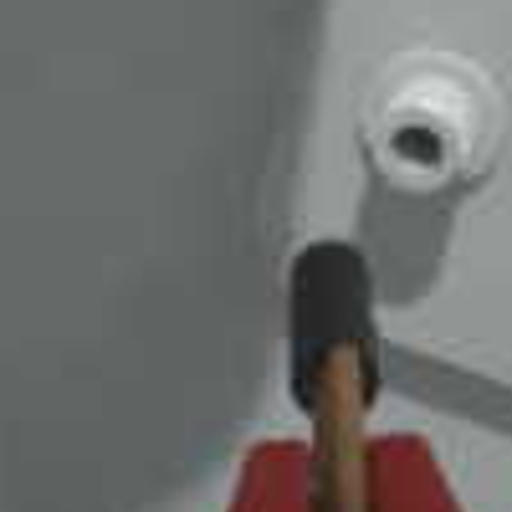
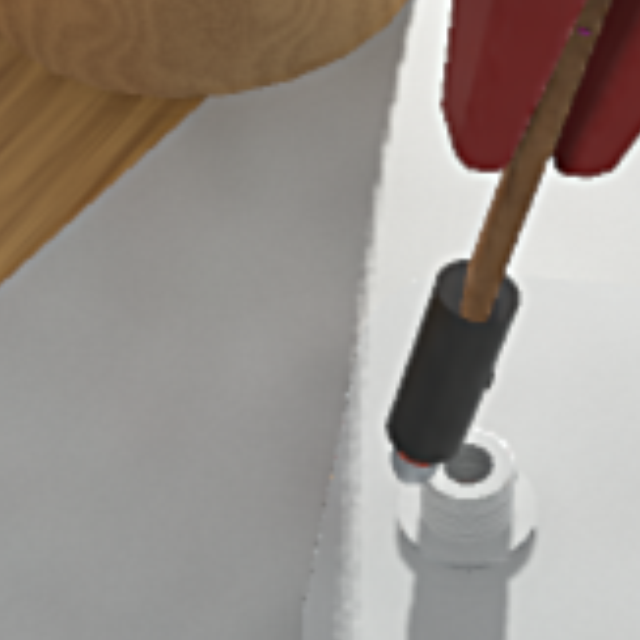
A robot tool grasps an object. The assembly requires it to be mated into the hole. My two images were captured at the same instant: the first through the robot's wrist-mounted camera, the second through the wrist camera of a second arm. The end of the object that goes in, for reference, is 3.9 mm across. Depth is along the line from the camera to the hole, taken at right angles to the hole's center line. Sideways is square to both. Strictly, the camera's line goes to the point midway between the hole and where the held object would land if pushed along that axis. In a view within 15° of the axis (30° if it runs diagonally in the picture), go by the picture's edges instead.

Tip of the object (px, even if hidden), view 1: (327, 249)
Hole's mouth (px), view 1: (416, 149)
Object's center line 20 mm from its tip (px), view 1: (334, 382)
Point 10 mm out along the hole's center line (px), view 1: (392, 201)
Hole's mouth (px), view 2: (467, 464)
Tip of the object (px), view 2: (409, 473)
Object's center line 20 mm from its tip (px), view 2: (476, 294)
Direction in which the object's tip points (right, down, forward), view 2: [-0.22, 0.56, 0.80]
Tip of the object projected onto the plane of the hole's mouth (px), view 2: (411, 528)
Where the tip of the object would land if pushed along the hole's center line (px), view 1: (348, 209)
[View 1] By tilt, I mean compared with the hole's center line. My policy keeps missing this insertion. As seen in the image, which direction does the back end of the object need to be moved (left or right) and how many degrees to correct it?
Left, 14 degrees
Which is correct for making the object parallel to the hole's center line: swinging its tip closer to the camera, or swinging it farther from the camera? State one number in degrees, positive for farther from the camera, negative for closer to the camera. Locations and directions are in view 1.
-6
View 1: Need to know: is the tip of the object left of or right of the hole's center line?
Left
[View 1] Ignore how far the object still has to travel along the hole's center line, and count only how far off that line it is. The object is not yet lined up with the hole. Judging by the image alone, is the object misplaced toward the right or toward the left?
Toward the left
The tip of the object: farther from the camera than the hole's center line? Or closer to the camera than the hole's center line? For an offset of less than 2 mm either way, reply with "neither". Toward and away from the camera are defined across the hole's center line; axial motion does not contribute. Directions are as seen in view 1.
Farther
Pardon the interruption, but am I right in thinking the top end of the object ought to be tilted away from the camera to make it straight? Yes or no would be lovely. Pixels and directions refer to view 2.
No
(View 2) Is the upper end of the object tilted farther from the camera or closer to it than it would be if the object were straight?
farther
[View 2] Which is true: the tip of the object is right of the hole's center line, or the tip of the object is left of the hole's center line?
Left
